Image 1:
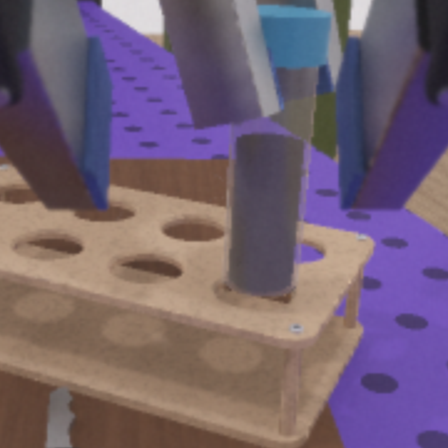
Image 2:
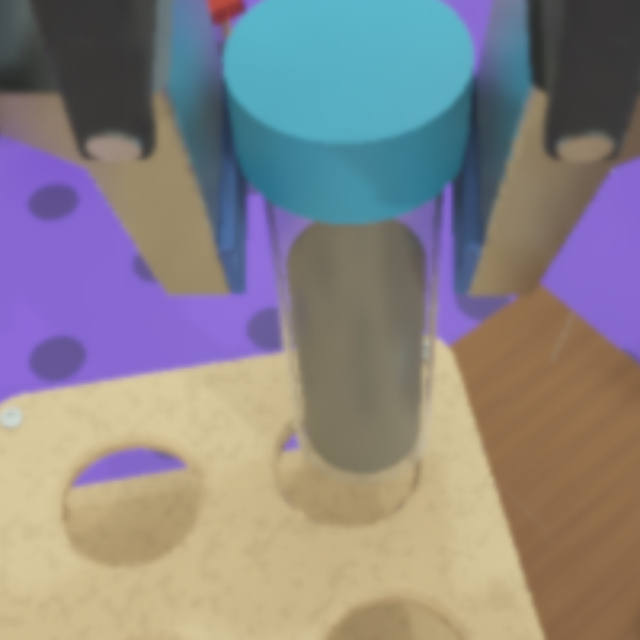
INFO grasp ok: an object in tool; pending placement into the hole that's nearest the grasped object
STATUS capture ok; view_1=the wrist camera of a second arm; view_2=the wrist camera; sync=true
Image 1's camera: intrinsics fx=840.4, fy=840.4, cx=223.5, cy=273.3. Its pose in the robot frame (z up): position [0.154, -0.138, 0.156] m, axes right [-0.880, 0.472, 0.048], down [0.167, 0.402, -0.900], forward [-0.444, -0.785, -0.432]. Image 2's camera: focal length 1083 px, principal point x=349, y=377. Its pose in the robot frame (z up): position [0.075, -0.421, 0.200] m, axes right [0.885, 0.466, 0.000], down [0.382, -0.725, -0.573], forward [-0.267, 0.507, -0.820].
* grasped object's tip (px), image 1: x=259, y=283
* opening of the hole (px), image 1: x=253, y=290
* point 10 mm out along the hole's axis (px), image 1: x=256, y=261
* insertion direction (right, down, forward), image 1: [-0.05, 0.90, 0.43]
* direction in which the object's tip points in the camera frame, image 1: [-0.05, 0.92, 0.40]
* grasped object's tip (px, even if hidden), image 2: x=363, y=429
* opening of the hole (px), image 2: x=346, y=461
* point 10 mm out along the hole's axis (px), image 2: x=346, y=430
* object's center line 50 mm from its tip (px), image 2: x=355, y=233
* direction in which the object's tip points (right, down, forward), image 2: [0.03, 0.56, 0.83]
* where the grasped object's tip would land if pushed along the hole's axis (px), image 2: x=362, y=443
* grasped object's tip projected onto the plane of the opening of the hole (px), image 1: x=258, y=296
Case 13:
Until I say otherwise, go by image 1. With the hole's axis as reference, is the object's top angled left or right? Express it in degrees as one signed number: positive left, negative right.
0
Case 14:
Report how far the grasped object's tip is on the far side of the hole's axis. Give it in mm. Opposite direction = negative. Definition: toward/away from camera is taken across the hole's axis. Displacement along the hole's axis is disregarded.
-4.3
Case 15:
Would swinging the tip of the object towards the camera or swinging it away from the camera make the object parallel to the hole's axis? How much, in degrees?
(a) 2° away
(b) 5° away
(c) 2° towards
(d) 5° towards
a
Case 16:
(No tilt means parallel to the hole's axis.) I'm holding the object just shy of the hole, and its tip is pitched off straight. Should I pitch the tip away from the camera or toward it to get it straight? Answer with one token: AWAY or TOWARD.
AWAY
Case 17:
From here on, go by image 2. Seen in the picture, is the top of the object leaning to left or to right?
left
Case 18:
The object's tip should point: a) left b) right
a
